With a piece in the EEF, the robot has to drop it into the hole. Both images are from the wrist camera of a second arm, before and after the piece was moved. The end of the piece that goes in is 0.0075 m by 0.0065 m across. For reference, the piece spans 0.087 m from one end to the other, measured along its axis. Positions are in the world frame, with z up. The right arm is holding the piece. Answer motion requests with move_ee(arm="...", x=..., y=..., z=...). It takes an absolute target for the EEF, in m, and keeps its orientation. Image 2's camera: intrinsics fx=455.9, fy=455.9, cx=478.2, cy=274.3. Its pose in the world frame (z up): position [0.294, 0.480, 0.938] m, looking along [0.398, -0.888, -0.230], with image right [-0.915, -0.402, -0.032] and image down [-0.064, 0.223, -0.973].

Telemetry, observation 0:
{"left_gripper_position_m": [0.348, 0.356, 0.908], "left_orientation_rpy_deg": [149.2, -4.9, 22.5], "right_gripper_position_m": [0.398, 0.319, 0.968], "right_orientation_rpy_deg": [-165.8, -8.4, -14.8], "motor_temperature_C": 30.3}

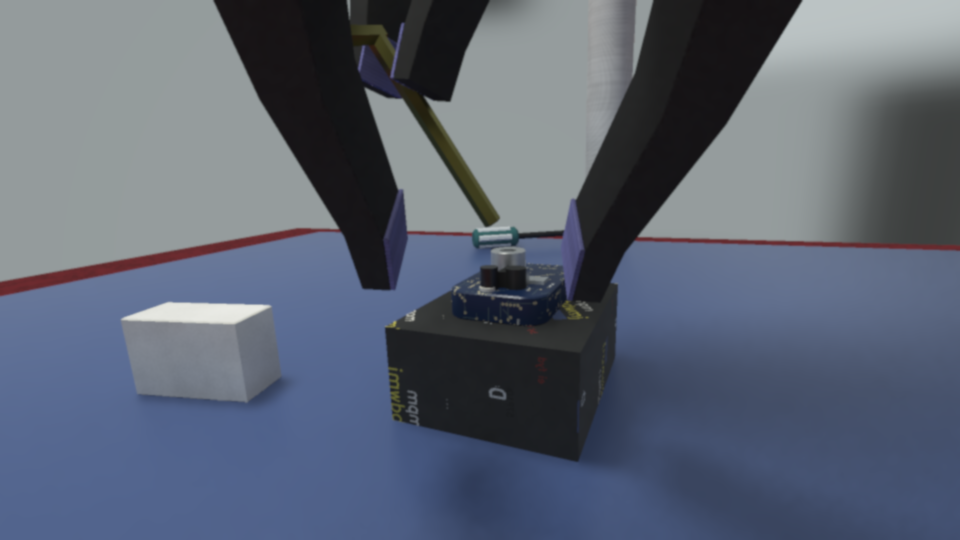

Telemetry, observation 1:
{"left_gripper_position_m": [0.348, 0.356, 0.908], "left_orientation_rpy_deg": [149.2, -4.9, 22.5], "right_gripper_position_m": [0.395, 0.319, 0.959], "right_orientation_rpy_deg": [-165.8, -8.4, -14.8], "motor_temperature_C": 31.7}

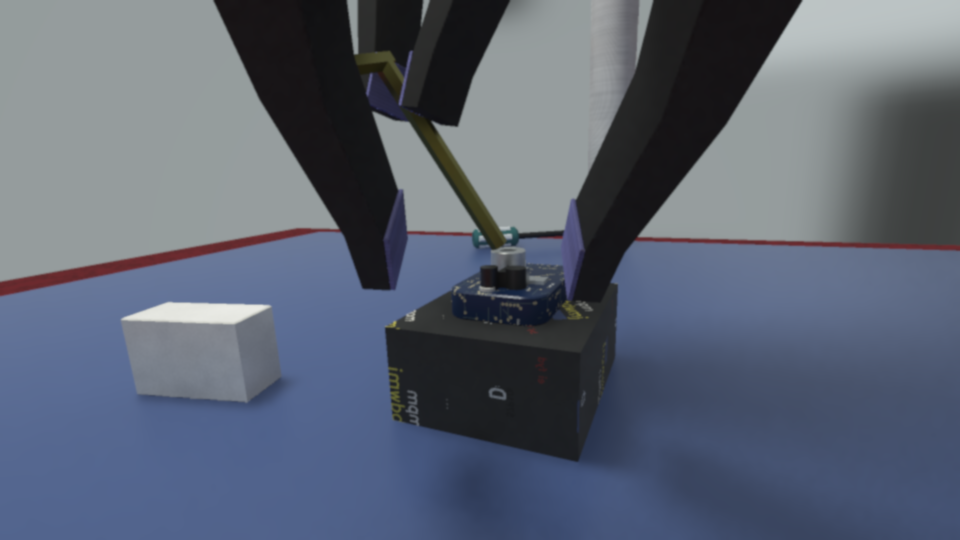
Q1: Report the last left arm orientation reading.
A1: [149.2, -4.9, 22.5]
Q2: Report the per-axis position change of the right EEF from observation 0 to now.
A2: [-0.003, 0.000, -0.009]
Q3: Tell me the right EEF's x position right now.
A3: 0.395 m
